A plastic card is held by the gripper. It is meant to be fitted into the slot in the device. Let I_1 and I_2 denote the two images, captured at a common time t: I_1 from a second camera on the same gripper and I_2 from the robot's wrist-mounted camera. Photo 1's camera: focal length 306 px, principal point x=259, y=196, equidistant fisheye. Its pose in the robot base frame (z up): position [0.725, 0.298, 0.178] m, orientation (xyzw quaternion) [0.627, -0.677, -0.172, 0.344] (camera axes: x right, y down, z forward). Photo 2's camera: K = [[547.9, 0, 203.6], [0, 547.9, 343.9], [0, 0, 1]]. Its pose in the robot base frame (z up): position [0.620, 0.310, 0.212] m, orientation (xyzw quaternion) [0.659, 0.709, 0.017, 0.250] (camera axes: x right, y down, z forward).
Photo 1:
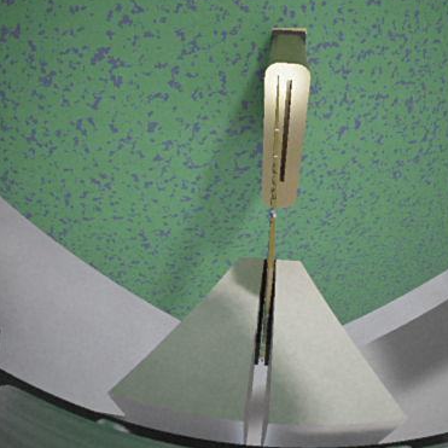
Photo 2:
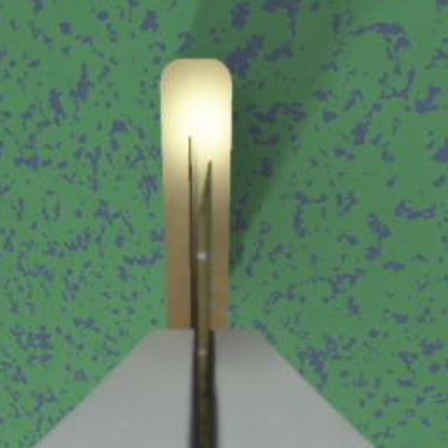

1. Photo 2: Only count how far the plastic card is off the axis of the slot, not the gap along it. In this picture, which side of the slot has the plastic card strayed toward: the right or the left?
It has strayed toward the right.
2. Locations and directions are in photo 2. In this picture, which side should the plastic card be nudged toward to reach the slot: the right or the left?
It should be nudged toward the left.
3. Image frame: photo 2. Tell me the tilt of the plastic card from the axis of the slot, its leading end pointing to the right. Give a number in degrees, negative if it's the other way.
1.2
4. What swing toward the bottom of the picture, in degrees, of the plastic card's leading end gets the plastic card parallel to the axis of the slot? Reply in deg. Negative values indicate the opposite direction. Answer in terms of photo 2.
0.4
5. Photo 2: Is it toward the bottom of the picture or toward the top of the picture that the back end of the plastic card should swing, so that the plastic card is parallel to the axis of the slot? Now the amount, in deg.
0.4° up
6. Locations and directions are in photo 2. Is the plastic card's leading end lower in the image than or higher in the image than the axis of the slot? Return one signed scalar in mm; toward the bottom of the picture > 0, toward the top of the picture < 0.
5
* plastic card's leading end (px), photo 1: x=275, y=133
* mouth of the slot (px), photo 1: x=285, y=135
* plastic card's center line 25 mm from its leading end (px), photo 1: x=273, y=168
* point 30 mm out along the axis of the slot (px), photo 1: x=283, y=177
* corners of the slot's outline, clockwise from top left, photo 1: x=286, y=79, x=292, y=79, x=284, y=182, x=279, y=181
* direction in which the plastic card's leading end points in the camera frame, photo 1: [0.06, -0.68, 0.73]
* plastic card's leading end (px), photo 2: x=210, y=263
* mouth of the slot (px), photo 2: x=193, y=240
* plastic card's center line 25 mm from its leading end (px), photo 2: x=208, y=289
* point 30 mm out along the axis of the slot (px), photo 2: x=191, y=265
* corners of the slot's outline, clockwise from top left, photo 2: x=188, y=135, x=197, y=135, x=198, y=331, x=190, y=331
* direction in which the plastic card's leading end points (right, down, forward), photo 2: [0.02, -0.38, 0.92]
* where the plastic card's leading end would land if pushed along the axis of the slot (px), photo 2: x=209, y=257
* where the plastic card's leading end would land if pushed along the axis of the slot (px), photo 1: x=276, y=125
